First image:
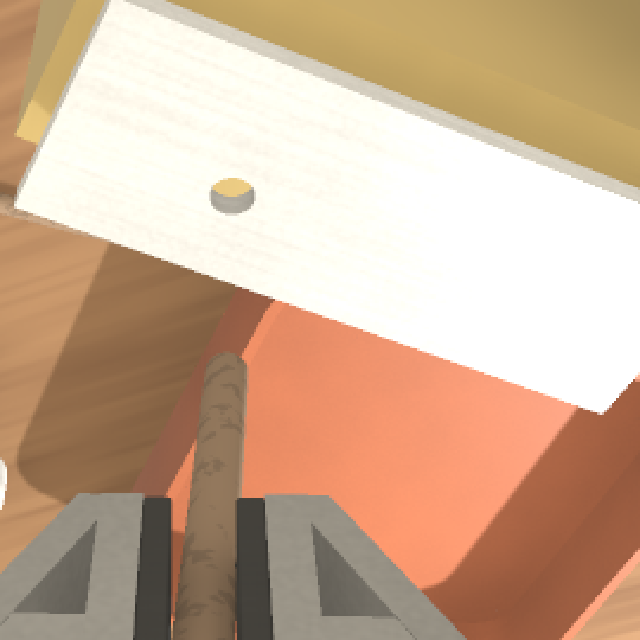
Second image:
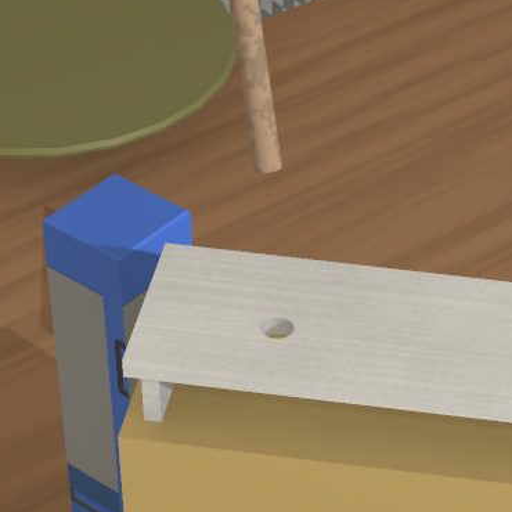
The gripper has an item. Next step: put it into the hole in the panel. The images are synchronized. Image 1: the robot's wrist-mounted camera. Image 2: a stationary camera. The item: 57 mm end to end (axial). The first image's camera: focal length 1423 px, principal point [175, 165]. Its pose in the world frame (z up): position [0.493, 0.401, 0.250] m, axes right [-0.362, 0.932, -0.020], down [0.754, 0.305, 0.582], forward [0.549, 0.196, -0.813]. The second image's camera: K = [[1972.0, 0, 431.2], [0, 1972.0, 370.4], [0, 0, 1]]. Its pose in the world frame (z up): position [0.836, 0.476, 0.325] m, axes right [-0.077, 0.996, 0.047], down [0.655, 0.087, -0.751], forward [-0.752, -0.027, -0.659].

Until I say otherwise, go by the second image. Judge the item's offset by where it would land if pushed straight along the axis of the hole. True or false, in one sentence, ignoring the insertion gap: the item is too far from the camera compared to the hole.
True, it is too far from the camera.
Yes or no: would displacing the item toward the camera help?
Yes
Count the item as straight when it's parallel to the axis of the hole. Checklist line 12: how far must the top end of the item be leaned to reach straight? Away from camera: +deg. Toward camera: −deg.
-19.7°
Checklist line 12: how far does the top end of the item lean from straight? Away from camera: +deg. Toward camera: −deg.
19.7°
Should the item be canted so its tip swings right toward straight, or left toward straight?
Left
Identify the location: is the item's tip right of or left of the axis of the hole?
left
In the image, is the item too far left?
Yes
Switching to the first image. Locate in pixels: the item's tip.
[226, 372]
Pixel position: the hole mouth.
[232, 196]
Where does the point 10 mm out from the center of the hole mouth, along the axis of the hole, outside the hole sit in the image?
[233, 249]
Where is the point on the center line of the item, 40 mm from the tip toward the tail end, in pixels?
[207, 585]
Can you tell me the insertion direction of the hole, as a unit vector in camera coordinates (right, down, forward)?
[0.02, -0.58, 0.81]
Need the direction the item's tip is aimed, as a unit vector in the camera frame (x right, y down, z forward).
[0.07, -0.26, 0.96]
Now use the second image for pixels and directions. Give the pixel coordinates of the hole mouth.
[277, 327]
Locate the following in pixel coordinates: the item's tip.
[268, 168]
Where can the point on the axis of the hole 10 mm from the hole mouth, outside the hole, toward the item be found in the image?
[277, 281]
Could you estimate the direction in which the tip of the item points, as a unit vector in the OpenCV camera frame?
[0.11, 0.92, 0.38]
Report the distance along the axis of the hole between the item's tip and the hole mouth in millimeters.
31.5 mm
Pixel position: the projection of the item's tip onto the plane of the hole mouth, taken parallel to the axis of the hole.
[269, 323]
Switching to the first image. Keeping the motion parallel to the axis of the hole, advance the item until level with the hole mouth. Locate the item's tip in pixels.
[224, 186]
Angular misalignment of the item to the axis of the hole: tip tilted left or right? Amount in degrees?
right, 2.2°
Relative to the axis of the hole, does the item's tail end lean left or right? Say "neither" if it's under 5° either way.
neither
